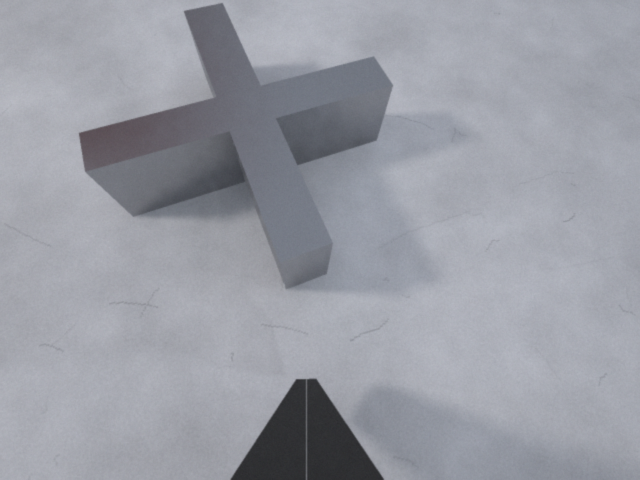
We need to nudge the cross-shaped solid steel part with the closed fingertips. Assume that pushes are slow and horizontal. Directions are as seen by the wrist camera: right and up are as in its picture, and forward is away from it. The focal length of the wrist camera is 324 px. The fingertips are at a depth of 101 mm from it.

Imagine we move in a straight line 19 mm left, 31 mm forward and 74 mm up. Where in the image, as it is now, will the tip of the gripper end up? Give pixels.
[263, 179]

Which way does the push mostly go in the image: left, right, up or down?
up

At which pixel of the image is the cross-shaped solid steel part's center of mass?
[252, 137]

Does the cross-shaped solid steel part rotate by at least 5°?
No
